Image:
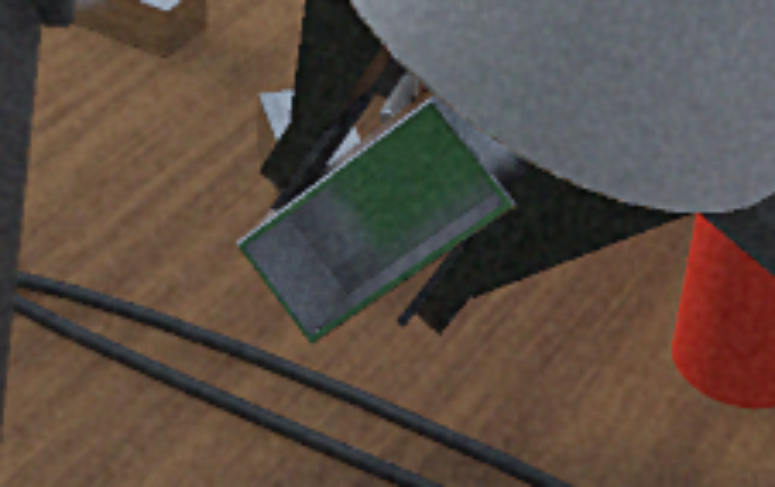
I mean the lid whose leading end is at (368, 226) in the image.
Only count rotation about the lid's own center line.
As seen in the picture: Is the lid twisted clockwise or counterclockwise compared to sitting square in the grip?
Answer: Clockwise
